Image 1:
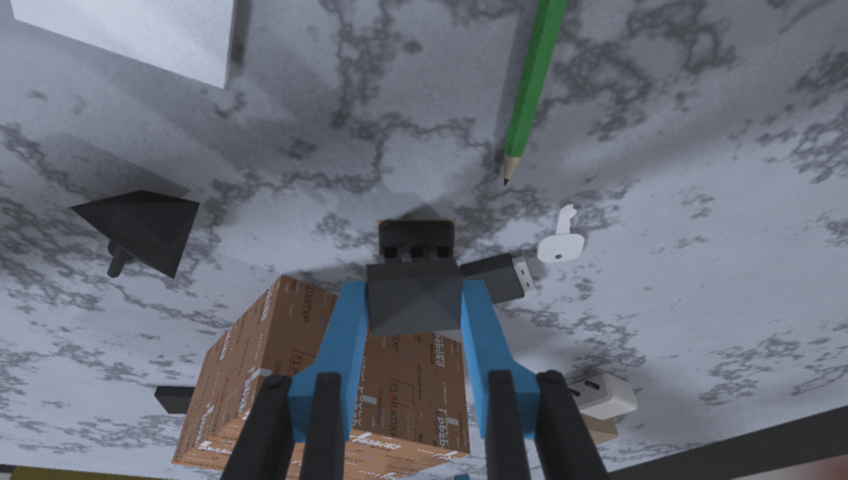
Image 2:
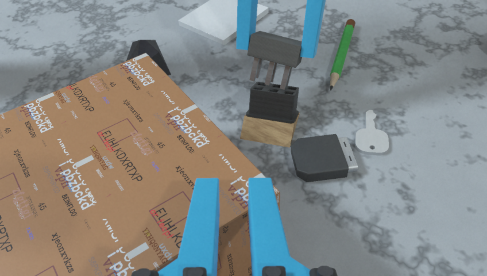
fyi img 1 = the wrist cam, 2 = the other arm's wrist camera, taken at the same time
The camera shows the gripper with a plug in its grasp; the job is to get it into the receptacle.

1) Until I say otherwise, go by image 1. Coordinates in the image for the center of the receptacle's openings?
(417, 264)

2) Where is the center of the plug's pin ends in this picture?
(406, 268)

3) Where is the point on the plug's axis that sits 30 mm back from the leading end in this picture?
(414, 301)

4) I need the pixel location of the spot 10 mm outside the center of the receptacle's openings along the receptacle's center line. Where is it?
(417, 275)

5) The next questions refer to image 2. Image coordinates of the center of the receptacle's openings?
(275, 88)

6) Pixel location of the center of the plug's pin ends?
(268, 82)

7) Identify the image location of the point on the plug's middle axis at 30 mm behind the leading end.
(278, 44)

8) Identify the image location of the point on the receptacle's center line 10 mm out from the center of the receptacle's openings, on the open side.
(276, 75)

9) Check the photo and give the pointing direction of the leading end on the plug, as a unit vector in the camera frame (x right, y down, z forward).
[-0.20, 0.91, 0.37]

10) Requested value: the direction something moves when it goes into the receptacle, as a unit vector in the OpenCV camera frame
[-0.06, 0.91, 0.41]

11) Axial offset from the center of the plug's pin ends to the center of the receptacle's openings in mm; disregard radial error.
3.7 mm

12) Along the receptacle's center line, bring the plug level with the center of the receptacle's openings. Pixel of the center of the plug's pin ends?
(268, 87)

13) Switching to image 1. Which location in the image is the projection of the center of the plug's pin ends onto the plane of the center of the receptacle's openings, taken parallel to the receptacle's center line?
(406, 264)

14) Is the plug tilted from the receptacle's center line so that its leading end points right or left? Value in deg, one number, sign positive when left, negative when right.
+7.3

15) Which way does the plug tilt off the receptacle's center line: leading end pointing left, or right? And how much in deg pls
left, 7.3°

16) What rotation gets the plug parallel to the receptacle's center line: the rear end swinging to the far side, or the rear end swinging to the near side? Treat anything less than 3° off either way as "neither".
far side

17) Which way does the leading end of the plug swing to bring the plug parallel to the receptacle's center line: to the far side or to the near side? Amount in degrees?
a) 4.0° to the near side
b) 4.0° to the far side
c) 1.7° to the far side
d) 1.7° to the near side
a

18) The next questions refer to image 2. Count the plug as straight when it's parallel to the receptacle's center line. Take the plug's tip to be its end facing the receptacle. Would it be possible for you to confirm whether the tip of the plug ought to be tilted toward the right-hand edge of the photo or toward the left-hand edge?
It ought to be tilted toward the right-hand edge.
